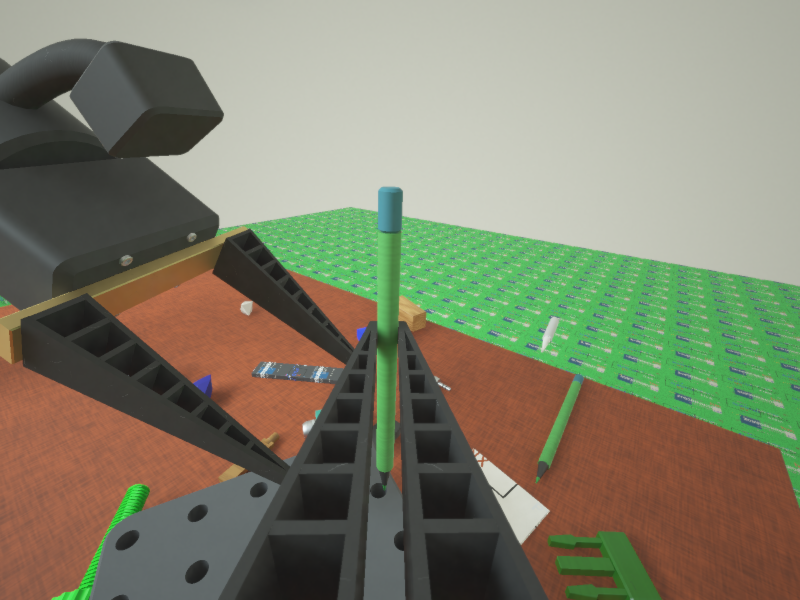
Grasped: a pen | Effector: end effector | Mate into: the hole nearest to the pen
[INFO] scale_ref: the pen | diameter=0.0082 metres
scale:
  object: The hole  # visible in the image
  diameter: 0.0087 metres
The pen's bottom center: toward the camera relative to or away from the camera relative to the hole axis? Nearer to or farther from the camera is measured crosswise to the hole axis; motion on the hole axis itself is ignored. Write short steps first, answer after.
Bottom at (384, 489), hole at (378, 490)
Gap along the axis ≈ 3.5 mm
Pushed straight in, it lands at (384, 494)
Its miss has a component of 3.9 px toward the camera
Scale that way ≈ 1.81 px/mm
Offset = 3.9 / 1.81 = 2.2 mm
Answer: Toward
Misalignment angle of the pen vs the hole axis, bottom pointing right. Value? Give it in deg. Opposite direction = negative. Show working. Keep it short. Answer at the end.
Bottom at (384, 489)
50 mm back along its center line: (386, 413)
If it were straight, that would be at (385, 413)
The difference has a component of 0.4 px right
At about 2.24 px/mm, that's 0.4 / 2.24 = 0.2 mm
Its tail end leans asin(0.2 / 50) = 0° that way
Answer: 0
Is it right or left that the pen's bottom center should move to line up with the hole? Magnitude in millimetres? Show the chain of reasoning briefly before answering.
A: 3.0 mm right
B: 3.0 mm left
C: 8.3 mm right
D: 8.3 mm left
Bottom at (384, 489), hole at (378, 490)
Gap along the axis ≈ 3.5 mm
Pushed straight in, it lands at (384, 494)
Its miss has a component of 5.9 px right
Scale that way ≈ 1.95 px/mm
Offset = 5.9 / 1.95 = 3.0 mm
Answer: B
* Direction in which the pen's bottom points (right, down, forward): [-0.03, 0.91, 0.41]
